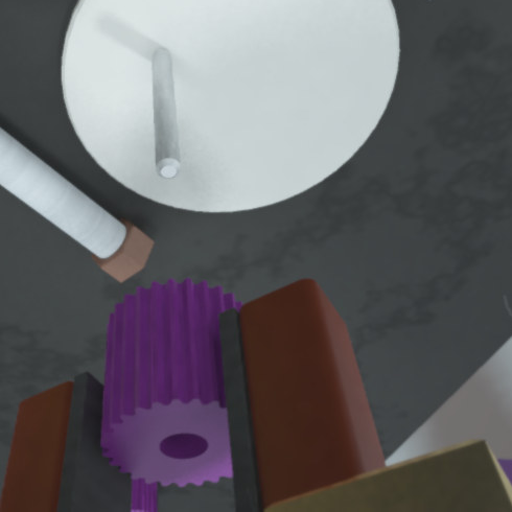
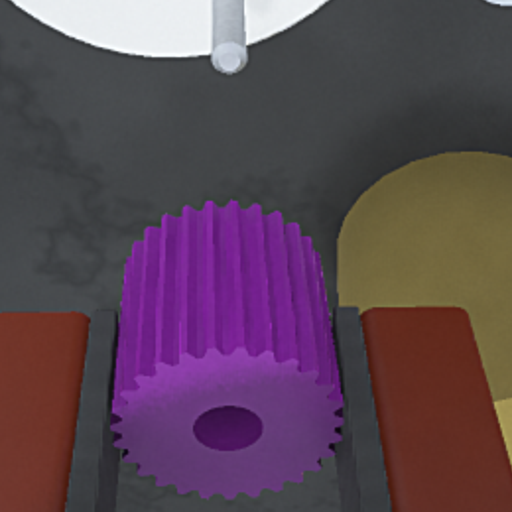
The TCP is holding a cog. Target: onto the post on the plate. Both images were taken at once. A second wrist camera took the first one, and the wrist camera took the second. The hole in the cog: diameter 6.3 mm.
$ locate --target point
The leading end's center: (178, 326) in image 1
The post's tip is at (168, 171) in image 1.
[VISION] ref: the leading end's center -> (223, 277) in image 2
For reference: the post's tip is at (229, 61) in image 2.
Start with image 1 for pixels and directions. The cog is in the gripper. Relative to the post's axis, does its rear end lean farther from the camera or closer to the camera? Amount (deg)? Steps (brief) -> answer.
If it were straight, the cog would be seen about 50° from end-on
It's seen about 50° from end-on
Its rear end leans 50 - 50 = 0°
Final answer: 0°

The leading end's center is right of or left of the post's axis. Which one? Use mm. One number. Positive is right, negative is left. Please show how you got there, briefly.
Leading end at (178, 326), post at (168, 171)
Gap along the axis ≈ 42.2 mm
Pushed straight on, it lands at (167, 160)
Its miss has a component of 0.2 px left
Scale that way ≈ 5.06 px/mm
Offset = 0.2 / 5.06 = 0.0 mm
Final answer: 0.0

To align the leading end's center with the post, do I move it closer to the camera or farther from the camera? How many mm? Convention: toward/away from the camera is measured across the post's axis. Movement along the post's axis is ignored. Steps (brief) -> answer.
Image 1: leading end at (178, 326), post at (168, 171)
Image 2: leading end at (223, 277), post at (229, 61)
Let g be the gap along the axis, d the offset away from image 1's camera, and s the offset to the right in image 1
s ≈ 0.0 mm
In image 1 it looks 23.1 mm out along the axis: 0.6 g + 0.8 d = 23.1
In image 2 it looks 22.9 mm out along the axis: 0.49 g - 0.75 d - 0.44 s = 22.9
Solving: g = 42.3 mm, d = -2.9 mm
Final answer: 2.9 mm farther

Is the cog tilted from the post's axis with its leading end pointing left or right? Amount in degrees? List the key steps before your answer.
Leading end at (178, 326)
10 mm back along its center line: (180, 383)
If it were straight, that would be at (181, 382)
The difference has a component of 0.9 px left
At about 7.24 px/mm, that's 0.9 / 7.24 = 0.1 mm
Its rear end leans asin(0.1 / 10) = 1° that way, so its leading end points right
Final answer: 1° right
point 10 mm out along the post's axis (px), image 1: (170, 203)
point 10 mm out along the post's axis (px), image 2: (230, 99)
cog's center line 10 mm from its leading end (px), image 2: (225, 348)
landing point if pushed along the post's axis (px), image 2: (220, 76)
